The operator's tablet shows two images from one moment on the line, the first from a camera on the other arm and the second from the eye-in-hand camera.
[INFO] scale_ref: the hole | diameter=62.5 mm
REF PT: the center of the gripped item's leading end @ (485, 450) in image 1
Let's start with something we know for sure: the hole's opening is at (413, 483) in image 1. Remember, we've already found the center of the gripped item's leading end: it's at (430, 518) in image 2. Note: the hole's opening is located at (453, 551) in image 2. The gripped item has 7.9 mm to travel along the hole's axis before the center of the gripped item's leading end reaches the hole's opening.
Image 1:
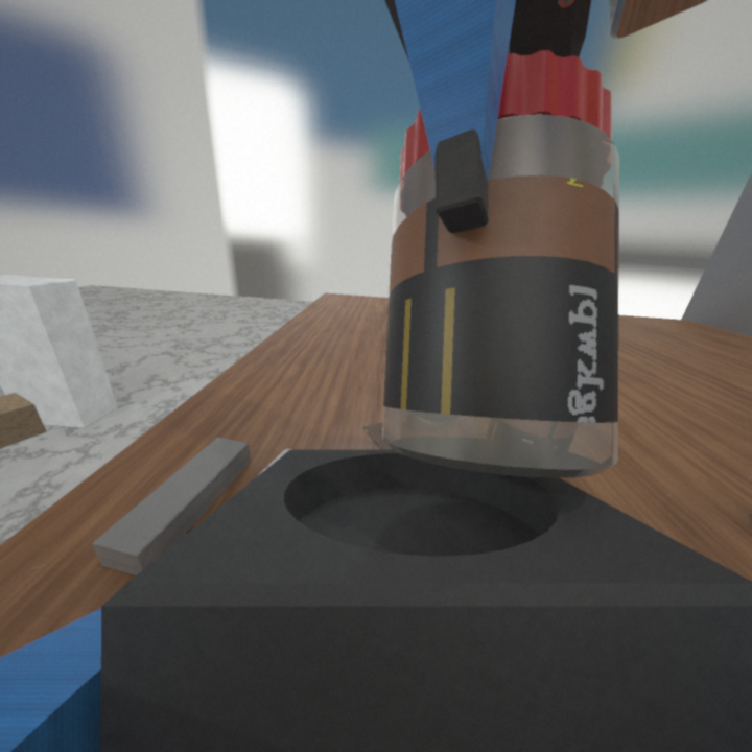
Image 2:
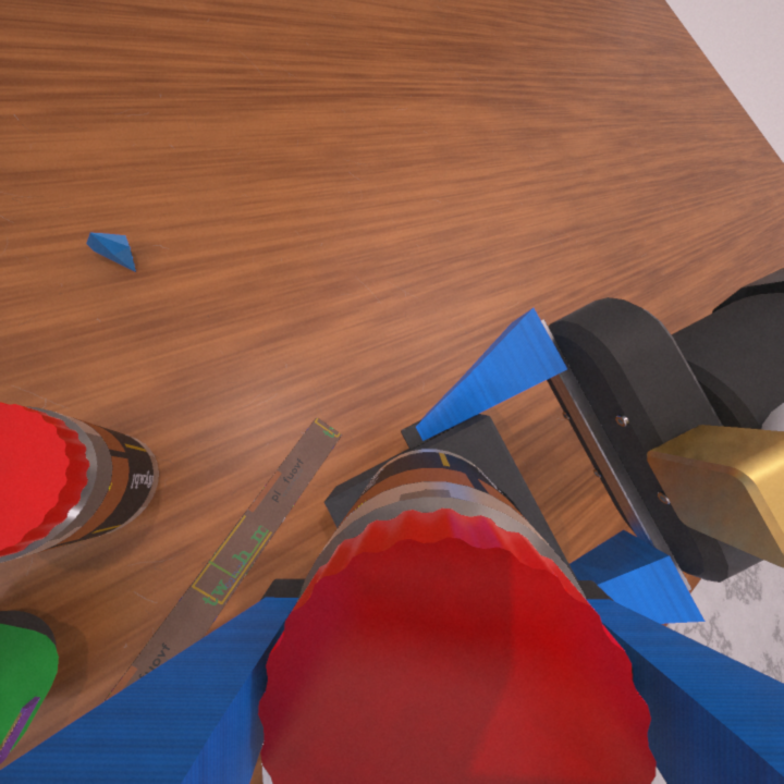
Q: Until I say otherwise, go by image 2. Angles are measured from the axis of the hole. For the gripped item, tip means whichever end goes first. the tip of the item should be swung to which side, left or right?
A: left
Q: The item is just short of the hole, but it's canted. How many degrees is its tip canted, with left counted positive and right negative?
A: -3°
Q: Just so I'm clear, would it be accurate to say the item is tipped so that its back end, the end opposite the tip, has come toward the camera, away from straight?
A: Yes
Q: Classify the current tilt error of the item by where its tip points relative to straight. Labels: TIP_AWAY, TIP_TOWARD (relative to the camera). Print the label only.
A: TIP_AWAY
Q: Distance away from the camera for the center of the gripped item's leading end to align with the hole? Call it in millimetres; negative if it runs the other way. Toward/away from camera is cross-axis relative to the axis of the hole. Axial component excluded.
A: 18
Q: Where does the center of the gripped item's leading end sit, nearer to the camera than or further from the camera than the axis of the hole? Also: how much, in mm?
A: 18 mm nearer
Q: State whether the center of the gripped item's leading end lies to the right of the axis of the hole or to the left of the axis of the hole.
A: left
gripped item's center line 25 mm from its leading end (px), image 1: (488, 353)
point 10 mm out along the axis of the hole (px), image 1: (413, 443)
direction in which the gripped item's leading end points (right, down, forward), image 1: [-0.05, 1.00, -0.05]
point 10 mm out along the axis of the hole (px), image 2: (457, 564)
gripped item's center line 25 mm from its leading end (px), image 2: (432, 548)
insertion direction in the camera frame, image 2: [0.03, 0.02, 1.00]
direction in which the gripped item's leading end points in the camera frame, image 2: [0.10, 0.05, 0.99]
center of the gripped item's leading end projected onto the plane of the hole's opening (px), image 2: (428, 511)
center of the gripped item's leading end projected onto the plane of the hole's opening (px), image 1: (485, 481)
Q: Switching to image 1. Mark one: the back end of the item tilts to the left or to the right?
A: right
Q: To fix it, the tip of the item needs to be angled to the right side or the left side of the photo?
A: It needs to be angled to the right side.
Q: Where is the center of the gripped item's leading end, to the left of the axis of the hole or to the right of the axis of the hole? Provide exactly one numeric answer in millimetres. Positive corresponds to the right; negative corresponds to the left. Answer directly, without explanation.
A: 18
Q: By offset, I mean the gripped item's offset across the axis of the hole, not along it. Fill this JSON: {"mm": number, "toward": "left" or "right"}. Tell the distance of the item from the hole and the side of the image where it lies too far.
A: {"mm": 18, "toward": "right"}
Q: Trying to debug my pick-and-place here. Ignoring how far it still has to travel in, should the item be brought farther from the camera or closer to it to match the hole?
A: Closer
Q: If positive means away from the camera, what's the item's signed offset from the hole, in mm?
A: +6 mm
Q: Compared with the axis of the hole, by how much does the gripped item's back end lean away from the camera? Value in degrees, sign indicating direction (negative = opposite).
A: 3
